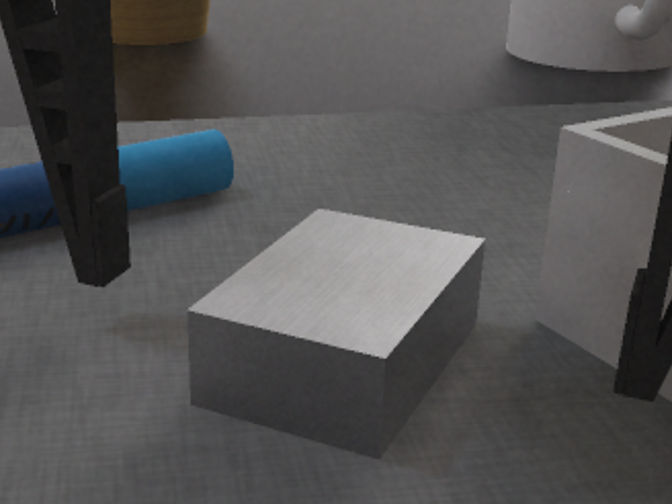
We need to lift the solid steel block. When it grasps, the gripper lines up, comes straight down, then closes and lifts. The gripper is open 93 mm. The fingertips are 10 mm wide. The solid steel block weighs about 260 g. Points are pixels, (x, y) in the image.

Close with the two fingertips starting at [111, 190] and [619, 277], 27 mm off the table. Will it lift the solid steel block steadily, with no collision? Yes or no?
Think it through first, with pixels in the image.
Way in: clear.
Between the pads: nothing. They close 8 mm short of it.
Answer: No
